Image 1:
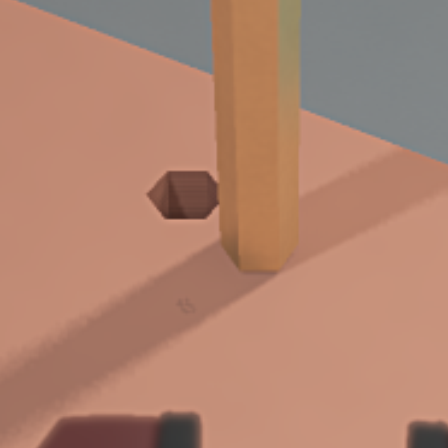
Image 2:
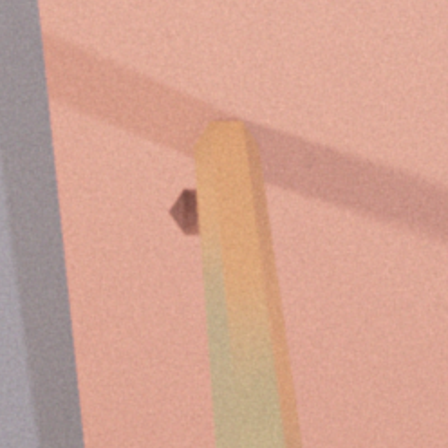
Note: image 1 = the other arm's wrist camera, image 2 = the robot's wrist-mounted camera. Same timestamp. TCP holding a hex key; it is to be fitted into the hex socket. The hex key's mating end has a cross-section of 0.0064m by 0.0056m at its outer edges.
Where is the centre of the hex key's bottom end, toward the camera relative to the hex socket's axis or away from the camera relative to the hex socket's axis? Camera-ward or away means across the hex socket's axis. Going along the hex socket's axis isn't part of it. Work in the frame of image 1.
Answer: toward

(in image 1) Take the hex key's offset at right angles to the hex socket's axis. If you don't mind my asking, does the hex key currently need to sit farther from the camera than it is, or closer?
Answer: farther

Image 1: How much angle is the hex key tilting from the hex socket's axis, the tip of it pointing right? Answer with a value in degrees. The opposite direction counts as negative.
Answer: +1

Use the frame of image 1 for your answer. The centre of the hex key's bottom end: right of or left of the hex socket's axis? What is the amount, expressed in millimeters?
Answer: right, 6.0 mm

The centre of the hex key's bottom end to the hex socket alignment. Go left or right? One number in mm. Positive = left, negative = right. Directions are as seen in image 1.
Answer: +6.0

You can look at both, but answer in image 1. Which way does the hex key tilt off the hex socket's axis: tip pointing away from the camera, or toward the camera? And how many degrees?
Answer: away, 7 degrees

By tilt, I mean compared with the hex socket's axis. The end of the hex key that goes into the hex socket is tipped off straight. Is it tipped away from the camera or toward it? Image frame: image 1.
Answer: away

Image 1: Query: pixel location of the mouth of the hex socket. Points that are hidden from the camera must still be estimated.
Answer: [186, 194]

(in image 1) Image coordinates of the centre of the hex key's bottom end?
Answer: [259, 246]

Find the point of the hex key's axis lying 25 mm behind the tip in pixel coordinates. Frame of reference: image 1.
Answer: [256, 36]

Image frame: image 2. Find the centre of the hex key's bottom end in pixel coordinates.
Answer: [225, 144]

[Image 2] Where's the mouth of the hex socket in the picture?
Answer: [201, 213]

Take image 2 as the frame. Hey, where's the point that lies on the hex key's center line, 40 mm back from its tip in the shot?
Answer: [254, 405]

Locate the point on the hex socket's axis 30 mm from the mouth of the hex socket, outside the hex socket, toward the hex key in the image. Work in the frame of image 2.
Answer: [176, 413]

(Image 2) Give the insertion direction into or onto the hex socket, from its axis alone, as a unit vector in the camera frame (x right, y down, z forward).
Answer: [0.04, -0.66, 0.75]

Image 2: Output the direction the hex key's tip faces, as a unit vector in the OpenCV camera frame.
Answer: [-0.07, -0.62, 0.78]

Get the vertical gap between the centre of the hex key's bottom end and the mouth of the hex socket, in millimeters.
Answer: 0.5 mm

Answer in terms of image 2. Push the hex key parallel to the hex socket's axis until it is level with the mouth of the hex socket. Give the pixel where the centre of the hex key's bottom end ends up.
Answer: [226, 141]

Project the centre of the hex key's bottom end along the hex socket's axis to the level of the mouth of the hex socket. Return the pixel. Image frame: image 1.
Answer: [259, 250]

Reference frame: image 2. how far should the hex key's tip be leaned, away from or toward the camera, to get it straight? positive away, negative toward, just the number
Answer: -4°

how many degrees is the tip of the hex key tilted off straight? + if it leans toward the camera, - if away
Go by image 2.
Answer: -4°
